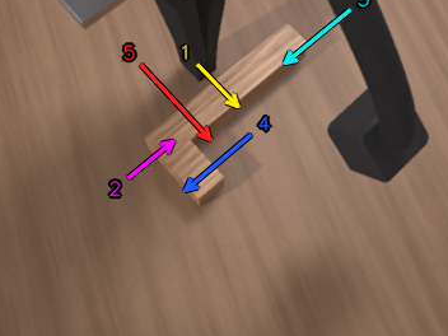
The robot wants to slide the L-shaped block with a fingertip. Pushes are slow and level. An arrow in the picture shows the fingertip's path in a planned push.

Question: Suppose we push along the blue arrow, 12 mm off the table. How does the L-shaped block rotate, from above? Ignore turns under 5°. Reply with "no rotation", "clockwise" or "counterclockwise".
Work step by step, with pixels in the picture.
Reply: The push goes from (250, 135) to (185, 189).
In the picture, it goes mostly left.
The center of mass is at (222, 110).
The push's line passes below the center of mass.
Pushing left, below the center of mass, turns it clockwise.
Answer: clockwise
